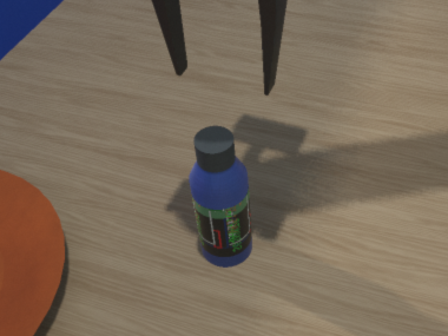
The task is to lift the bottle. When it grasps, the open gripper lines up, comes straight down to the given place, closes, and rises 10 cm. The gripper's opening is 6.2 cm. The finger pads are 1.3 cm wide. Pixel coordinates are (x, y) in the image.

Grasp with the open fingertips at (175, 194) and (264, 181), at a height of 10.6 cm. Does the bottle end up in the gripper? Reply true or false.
false
